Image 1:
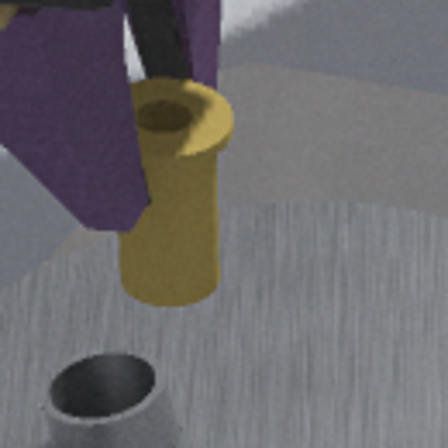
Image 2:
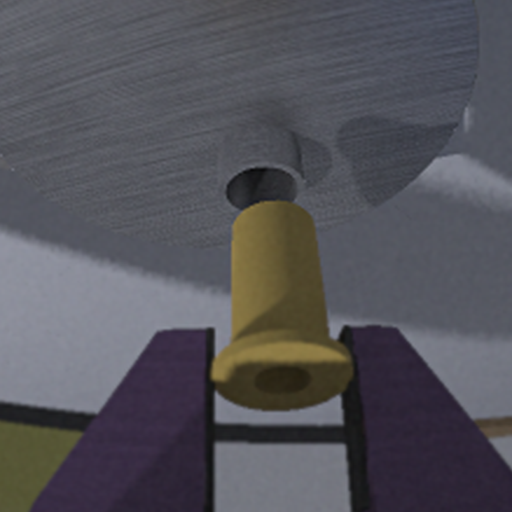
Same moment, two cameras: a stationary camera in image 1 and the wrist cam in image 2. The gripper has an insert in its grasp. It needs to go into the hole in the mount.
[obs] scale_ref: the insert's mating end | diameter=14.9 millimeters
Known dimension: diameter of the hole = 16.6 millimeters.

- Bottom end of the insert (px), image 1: (170, 277)
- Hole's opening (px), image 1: (102, 385)
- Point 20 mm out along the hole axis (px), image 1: (75, 284)
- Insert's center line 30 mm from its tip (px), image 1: (163, 117)
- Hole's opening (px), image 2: (262, 191)
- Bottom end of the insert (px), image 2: (273, 231)
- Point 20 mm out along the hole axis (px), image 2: (267, 266)
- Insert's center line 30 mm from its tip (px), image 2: (282, 380)
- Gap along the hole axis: 23 mm
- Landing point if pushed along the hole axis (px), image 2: (266, 141)
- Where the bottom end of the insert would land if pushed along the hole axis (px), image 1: (198, 393)
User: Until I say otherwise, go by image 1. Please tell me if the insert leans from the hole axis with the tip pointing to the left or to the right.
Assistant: Left
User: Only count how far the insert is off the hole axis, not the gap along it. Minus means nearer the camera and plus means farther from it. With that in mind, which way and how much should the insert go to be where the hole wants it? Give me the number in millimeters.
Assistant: +8 mm
